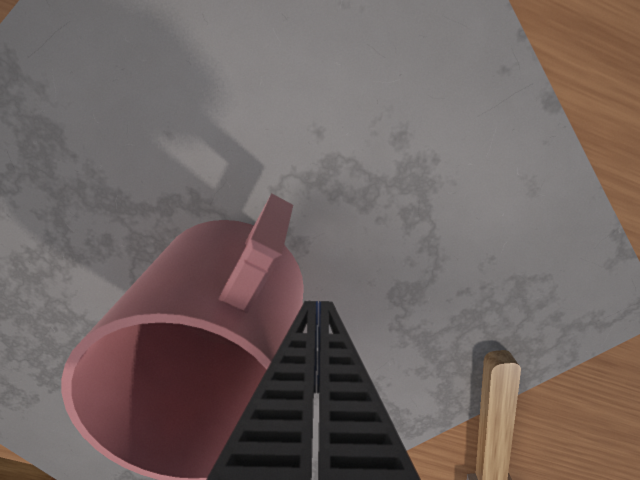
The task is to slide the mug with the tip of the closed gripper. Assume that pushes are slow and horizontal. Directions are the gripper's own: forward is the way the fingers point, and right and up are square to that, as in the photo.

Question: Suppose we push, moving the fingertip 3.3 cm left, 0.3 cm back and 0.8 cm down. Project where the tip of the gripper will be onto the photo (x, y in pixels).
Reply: [233, 323]

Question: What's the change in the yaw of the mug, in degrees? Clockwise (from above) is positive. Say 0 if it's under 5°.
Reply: -11
